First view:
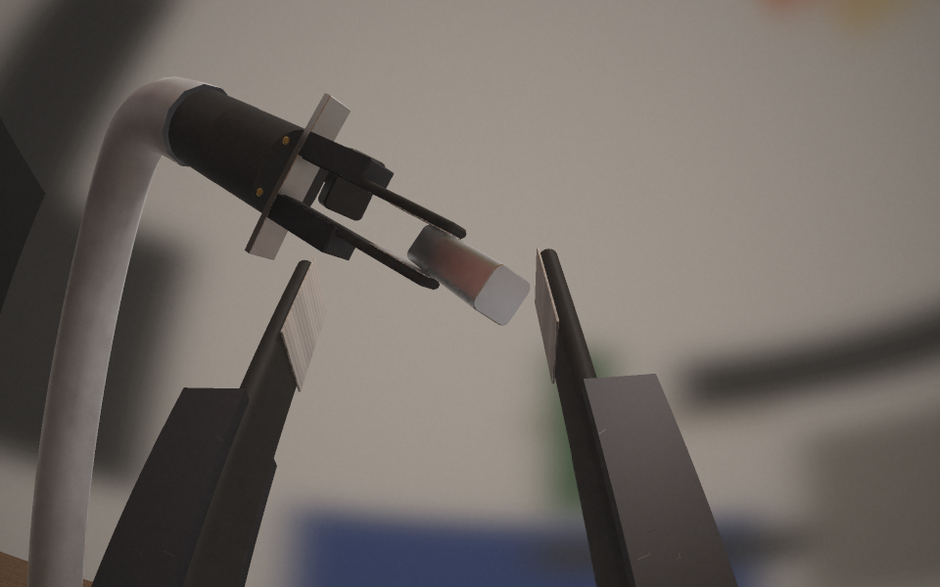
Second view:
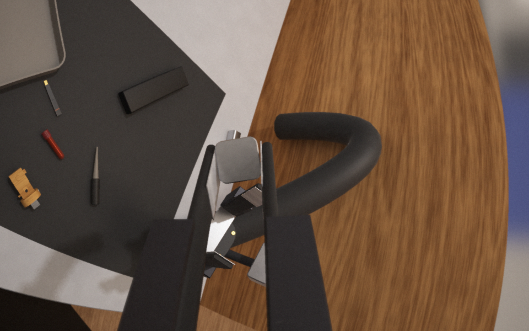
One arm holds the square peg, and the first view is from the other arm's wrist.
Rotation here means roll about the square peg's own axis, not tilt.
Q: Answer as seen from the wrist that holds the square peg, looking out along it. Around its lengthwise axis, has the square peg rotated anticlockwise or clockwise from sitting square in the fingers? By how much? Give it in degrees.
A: 7° anticlockwise
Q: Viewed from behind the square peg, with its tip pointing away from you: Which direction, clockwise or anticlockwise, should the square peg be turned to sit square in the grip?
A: clockwise
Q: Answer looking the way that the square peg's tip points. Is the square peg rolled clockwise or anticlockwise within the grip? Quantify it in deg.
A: 7° anticlockwise
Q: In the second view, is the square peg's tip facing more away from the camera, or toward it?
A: away
